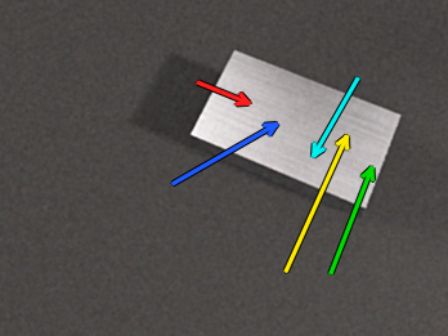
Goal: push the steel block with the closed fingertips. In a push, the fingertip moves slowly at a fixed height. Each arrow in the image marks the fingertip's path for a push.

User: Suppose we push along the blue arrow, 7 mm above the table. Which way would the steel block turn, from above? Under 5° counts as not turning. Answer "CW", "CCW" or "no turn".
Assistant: CW
